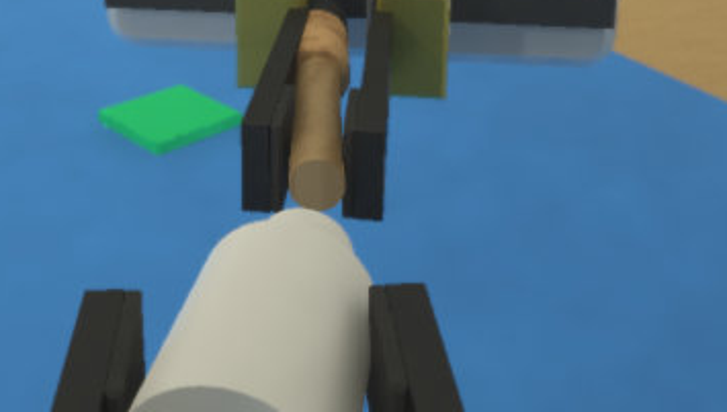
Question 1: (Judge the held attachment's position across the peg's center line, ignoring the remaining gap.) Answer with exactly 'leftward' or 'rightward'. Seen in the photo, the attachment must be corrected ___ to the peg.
rightward
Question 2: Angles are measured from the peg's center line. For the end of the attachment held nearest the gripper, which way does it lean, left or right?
left
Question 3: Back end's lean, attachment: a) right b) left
b
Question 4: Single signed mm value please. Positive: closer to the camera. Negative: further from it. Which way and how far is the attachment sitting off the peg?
-1.9
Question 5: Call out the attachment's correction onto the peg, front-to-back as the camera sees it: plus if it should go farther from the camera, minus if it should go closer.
-1.9 mm
